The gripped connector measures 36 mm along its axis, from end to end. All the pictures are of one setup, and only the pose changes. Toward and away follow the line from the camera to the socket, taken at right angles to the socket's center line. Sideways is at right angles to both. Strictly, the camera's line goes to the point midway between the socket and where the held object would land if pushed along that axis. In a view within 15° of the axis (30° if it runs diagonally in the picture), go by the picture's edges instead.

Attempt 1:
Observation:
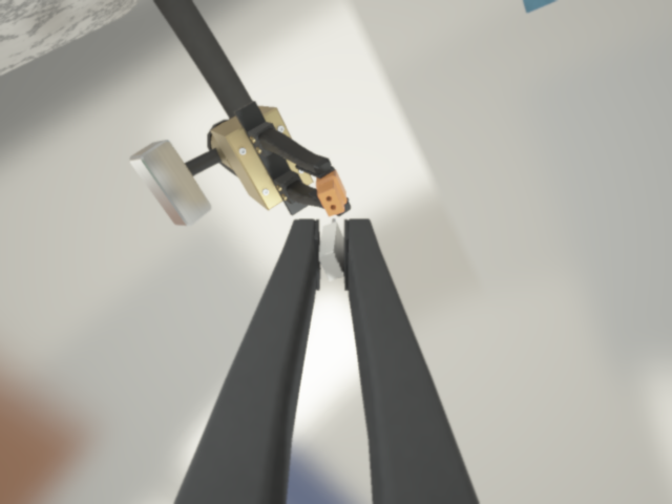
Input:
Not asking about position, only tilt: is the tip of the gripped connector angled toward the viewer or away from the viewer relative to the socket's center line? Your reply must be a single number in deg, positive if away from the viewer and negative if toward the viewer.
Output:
+4

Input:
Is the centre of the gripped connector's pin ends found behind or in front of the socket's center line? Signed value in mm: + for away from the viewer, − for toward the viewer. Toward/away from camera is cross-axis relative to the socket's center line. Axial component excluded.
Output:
-2.6

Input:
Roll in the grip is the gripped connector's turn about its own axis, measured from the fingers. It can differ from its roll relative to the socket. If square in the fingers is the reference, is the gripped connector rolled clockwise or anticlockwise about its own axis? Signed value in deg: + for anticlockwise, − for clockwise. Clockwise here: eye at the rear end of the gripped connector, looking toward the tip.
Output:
+21

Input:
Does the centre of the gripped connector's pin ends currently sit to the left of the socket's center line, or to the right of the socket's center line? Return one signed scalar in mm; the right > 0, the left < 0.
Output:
+2.5
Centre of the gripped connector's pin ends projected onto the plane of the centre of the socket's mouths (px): (336, 198)

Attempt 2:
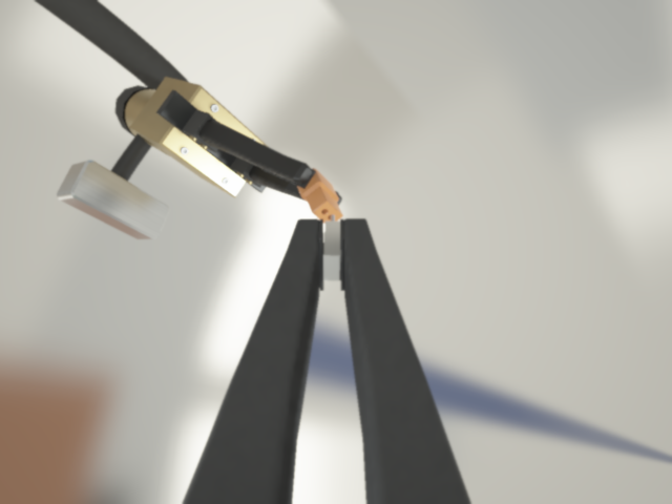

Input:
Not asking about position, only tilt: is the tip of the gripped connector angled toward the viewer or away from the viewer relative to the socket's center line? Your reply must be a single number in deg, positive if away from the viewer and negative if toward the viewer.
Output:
+20

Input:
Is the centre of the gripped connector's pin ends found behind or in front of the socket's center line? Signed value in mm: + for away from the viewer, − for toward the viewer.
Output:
-1.3

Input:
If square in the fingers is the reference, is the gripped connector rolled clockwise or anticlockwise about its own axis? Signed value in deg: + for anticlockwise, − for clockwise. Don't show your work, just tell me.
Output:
-1

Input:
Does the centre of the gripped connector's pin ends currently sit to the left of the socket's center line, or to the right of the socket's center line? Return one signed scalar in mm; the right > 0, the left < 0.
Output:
+0.6
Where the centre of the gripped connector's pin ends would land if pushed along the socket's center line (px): (328, 212)

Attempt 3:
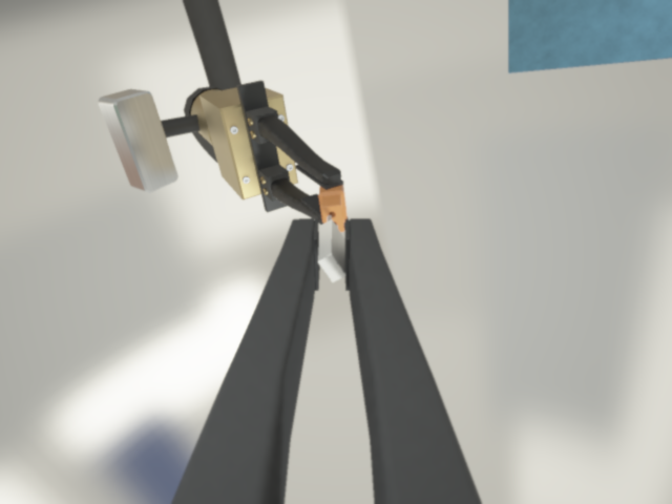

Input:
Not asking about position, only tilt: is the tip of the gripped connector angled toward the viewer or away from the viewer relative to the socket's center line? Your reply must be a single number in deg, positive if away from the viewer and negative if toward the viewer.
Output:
0

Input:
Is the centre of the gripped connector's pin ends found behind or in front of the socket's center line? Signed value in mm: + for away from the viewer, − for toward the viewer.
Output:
-1.5

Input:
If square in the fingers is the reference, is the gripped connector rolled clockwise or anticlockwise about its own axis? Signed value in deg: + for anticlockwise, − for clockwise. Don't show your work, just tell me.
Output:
+30

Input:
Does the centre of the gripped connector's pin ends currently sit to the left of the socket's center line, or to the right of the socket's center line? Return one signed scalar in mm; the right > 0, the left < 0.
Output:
-0.1
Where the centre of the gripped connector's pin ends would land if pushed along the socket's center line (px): (332, 216)

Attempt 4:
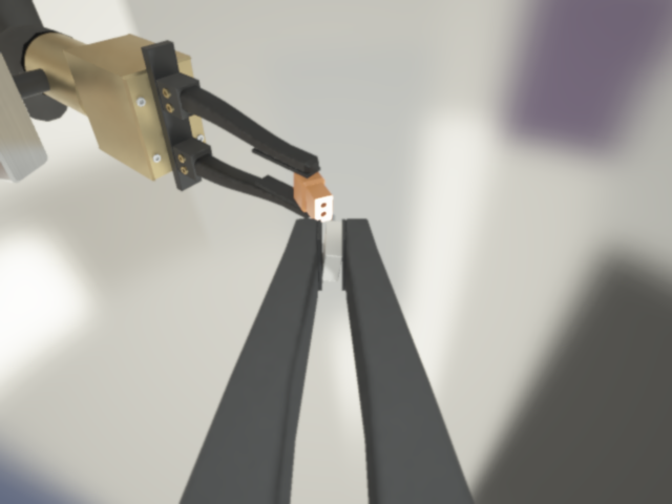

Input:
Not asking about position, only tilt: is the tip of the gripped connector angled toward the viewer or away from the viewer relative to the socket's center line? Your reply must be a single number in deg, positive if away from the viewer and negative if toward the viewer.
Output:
+22

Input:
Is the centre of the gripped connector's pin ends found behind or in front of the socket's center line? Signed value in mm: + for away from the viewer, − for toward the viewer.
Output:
-0.3

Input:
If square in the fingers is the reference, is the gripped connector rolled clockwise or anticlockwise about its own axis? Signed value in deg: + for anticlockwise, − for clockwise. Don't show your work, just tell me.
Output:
-8

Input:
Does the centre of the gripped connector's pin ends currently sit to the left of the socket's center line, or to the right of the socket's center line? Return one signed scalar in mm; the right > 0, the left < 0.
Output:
+0.2
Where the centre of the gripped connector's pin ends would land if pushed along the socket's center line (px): (323, 209)

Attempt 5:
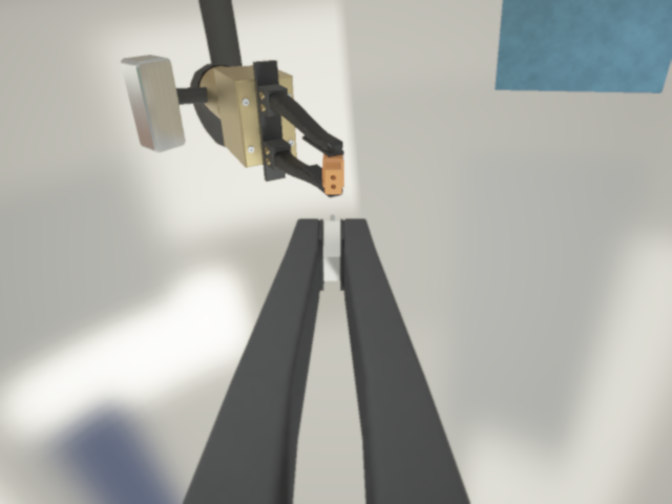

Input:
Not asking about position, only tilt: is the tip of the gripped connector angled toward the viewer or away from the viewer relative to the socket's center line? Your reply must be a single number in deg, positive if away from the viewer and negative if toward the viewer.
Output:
0

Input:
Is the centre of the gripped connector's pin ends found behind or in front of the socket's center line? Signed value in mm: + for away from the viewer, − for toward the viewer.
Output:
0.0

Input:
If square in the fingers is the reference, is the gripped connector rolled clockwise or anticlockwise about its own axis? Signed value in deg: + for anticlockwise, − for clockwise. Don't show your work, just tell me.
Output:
0

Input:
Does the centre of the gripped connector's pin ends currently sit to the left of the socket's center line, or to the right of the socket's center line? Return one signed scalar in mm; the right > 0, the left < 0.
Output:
0.0
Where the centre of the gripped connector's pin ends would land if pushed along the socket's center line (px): (333, 182)

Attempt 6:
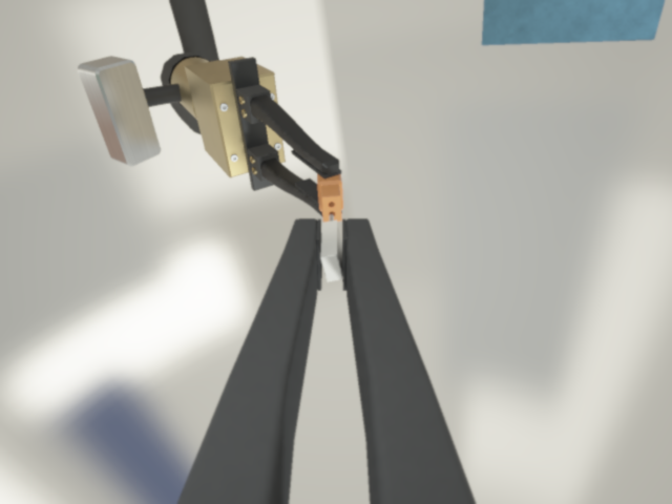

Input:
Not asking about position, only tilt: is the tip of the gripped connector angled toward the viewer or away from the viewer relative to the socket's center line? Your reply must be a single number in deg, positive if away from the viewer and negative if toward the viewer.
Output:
+5

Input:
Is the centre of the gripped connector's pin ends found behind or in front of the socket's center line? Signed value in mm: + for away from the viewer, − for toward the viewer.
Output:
-1.3

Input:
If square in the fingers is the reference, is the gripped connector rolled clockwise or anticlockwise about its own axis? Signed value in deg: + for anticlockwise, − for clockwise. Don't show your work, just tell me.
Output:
+12

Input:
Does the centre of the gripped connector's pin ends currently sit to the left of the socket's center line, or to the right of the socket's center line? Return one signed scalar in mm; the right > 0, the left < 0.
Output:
-0.1
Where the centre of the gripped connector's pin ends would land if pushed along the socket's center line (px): (331, 207)

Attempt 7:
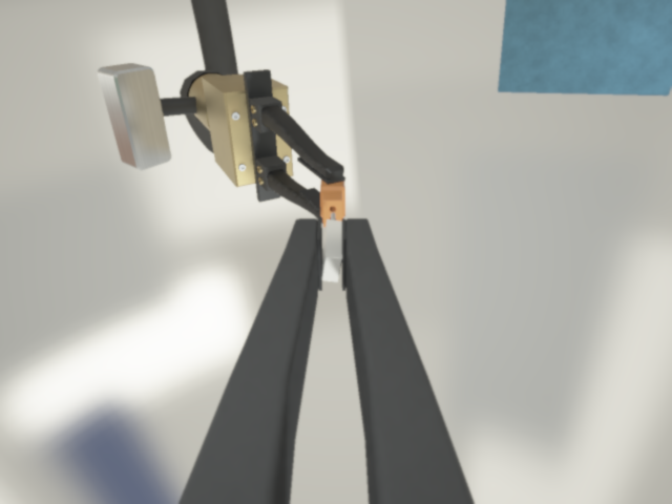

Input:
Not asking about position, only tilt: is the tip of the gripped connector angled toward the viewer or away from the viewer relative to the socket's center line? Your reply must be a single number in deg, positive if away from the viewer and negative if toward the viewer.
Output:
-2

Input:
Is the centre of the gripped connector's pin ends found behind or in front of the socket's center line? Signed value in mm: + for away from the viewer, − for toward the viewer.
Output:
-1.3

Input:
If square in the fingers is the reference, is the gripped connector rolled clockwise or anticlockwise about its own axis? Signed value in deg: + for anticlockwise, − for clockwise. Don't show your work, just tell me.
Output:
-9

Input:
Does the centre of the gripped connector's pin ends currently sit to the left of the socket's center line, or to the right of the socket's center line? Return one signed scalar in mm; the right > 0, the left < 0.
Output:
-0.1
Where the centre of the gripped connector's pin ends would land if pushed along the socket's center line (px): (332, 211)

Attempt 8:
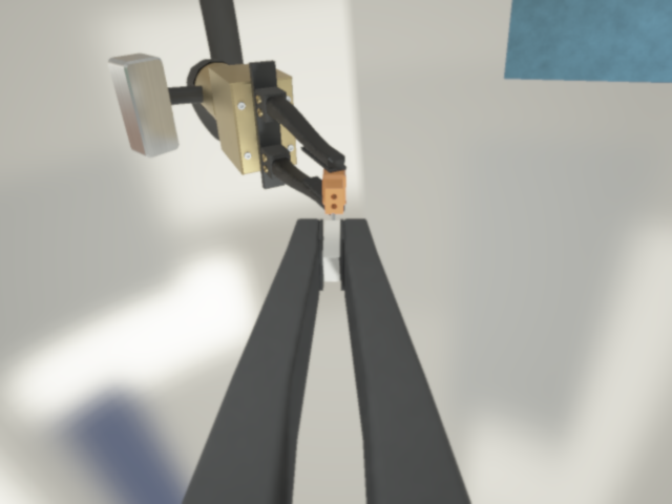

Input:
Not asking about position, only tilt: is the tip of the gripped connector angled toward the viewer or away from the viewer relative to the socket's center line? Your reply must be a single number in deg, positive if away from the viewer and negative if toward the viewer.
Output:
0

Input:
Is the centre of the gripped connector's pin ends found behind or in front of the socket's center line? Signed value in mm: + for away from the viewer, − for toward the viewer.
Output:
-1.4

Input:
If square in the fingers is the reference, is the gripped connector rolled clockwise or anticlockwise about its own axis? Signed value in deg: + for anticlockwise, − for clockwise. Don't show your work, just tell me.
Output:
+2

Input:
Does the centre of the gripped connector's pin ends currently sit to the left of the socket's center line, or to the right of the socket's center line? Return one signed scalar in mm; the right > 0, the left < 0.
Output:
0.0
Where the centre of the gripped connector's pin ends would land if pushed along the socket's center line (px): (334, 199)
